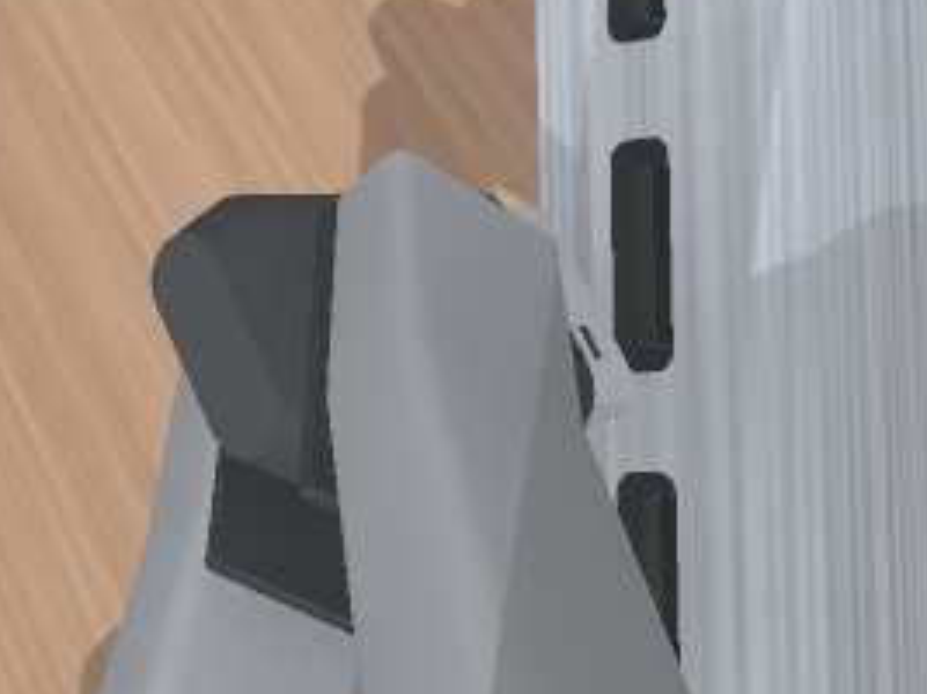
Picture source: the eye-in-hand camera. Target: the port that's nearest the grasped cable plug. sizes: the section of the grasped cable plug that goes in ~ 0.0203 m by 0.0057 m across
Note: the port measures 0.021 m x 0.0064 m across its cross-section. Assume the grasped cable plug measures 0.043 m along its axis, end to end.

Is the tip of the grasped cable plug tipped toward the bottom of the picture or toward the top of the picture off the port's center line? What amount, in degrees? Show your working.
Tip at (571, 312)
30 mm back along its center line: (337, 333)
If it were straight, that would be at (331, 298)
The difference has a component of 34.9 px toward the bottom of the picture
At about 13.0 px/mm, that's 34.9 / 13.0 = 2.7 mm
Its rear end leans asin(2.7 / 30) = 5° that way, so its tip points toward the top of the picture
So: 5° up
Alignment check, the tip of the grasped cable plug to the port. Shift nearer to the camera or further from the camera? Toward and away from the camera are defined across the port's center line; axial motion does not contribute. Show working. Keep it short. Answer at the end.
Tip at (571, 312), port at (641, 254)
Gap along the axis ≈ 5.5 mm
Pushed straight in, it lands at (608, 314)
Its miss has a component of 27.8 px further from the camera
Scale that way ≈ 9.06 px/mm
Offset = 27.8 / 9.06 = 3.1 mm
So: Nearer
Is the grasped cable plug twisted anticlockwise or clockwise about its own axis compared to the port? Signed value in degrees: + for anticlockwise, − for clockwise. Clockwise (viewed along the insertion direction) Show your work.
Across its tip, its midline runs from (520, 216) to (623, 412)
Matched to the port, that would run from (562, 198) to (579, 427)
So it's rolled about 28° anticlockwise
So: 28
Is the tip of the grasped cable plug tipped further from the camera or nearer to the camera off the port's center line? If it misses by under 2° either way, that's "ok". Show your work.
If it were straight, the grasped cable plug would be seen about 38° from end-on
It's seen about 37° from end-on
Its rear end leans 38 - 37 = 1° nearer to the camera, so its tip points further from the camera
So: ok
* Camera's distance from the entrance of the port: 17.2 cm
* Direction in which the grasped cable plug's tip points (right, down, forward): [0.68, -0.04, 0.74]
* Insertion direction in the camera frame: [0.69, 0.05, 0.72]
